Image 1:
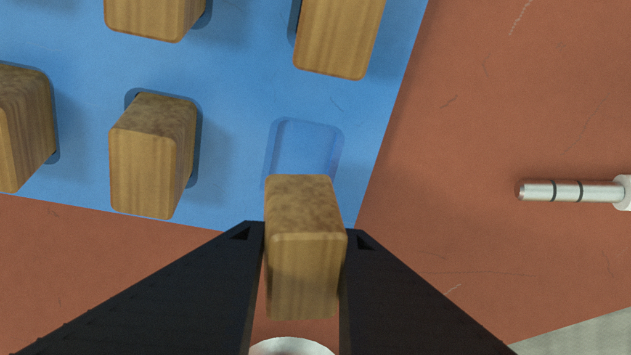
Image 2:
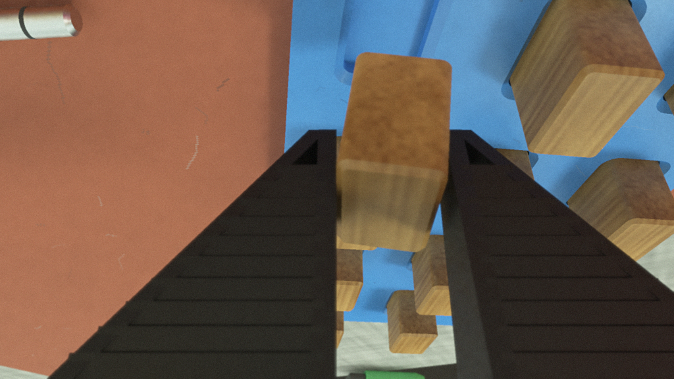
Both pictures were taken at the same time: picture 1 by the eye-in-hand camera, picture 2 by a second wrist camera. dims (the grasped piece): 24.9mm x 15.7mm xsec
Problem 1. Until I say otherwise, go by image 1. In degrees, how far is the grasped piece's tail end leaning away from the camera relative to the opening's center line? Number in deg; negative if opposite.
-1.5
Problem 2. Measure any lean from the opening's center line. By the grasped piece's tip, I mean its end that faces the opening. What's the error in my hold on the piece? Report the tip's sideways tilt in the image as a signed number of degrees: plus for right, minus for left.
-8.5°
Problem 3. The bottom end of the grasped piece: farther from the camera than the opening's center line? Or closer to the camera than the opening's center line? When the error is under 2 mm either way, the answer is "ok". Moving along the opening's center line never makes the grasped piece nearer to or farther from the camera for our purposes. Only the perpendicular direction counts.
ok
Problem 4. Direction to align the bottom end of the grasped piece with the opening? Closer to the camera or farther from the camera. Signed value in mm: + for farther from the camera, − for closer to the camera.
-1.1
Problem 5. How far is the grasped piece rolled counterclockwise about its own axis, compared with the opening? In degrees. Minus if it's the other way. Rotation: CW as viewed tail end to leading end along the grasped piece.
6.9
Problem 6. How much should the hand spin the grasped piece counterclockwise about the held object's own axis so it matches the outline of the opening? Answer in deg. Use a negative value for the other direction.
-6.9
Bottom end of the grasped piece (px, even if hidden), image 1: x=295, y=214
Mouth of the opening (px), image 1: x=300, y=167
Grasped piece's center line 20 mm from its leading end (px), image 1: x=303, y=270
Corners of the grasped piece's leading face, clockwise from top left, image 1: x=268, y=175, x=326, y=175, x=318, y=248, x=266, y=249
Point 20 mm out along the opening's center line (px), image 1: x=296, y=210
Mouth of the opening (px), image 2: x=390, y=36
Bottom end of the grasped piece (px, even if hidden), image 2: x=397, y=103
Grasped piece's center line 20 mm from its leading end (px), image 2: x=387, y=196
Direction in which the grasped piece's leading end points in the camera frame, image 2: [0.15, -0.83, 0.53]
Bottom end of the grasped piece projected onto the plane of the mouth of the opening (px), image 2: x=391, y=31
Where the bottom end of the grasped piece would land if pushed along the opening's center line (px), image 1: x=299, y=170
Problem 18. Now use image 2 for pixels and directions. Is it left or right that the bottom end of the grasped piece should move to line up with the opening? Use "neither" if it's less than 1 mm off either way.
neither
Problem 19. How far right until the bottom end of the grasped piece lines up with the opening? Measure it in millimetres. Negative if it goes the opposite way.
-0.4
